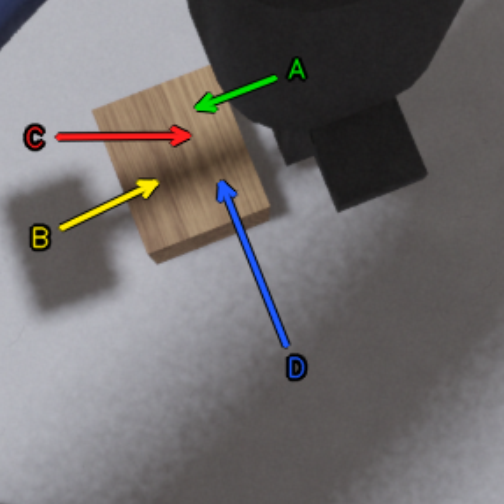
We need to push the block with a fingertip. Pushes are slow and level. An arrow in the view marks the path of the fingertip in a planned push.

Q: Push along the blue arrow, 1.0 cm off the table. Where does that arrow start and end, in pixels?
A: From (286, 345) to (221, 183)

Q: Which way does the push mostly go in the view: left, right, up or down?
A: up

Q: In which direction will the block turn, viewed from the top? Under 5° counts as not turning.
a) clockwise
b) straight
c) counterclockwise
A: c
